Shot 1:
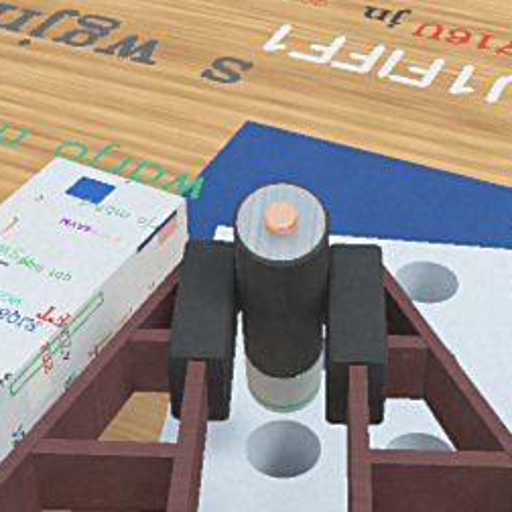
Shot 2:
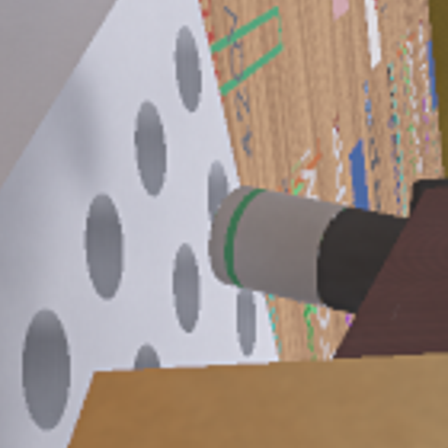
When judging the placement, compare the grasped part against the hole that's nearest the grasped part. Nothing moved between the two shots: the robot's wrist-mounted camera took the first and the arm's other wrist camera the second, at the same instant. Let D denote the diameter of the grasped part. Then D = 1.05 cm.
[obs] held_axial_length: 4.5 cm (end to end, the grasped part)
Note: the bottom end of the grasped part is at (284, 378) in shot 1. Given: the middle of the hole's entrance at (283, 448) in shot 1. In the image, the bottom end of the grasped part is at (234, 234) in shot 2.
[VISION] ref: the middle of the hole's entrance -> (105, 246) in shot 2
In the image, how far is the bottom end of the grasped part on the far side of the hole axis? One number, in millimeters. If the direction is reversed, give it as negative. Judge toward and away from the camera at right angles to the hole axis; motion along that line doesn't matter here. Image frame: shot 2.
0.6
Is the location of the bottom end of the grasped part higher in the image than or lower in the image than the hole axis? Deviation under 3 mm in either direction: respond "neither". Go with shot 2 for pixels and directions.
neither
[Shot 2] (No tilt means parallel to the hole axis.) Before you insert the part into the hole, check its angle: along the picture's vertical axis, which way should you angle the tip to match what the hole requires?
Down
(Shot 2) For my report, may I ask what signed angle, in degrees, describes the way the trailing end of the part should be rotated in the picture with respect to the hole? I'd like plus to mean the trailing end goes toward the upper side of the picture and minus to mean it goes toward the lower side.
+13°
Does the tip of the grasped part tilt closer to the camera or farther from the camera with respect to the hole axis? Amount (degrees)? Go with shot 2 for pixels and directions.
18° farther
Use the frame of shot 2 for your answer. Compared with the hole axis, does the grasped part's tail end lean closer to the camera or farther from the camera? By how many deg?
18° closer
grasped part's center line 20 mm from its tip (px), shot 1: (282, 317)
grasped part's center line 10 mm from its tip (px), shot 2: (318, 252)
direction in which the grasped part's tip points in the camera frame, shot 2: [-0.91, -0.17, 0.38]
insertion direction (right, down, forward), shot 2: [-0.99, 0.06, 0.09]
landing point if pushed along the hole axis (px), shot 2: (106, 242)
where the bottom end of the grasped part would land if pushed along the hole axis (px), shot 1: (283, 444)
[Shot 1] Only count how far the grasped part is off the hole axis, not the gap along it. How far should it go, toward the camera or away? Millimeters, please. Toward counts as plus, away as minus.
+0.7 mm
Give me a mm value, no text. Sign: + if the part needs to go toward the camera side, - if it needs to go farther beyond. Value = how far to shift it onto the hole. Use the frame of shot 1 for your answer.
0.7
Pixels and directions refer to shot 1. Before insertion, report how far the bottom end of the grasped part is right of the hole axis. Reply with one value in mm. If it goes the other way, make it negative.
0.0
